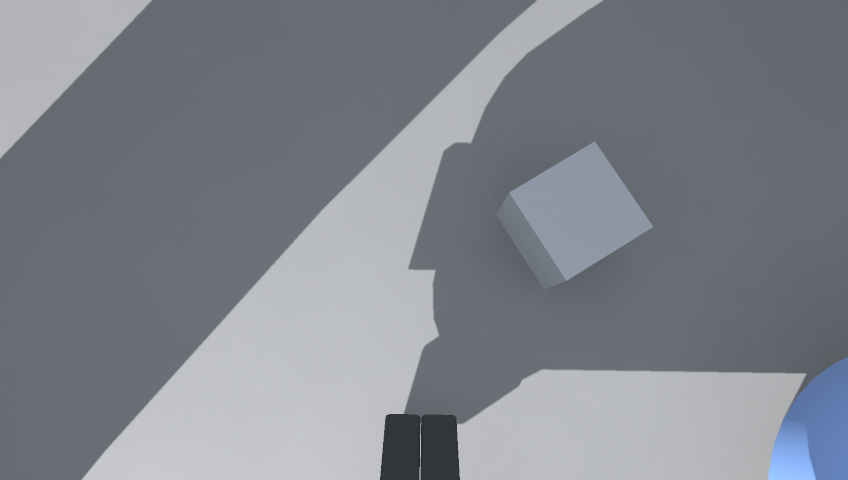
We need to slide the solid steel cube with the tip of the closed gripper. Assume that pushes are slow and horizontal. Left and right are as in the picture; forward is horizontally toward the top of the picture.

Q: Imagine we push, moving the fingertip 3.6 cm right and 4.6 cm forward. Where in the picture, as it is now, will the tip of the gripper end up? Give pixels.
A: (566, 241)

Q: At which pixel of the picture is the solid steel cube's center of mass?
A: (567, 220)

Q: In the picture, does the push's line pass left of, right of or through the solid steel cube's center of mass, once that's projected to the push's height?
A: Right of it

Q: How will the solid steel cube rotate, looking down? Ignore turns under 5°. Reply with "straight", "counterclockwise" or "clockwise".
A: counterclockwise
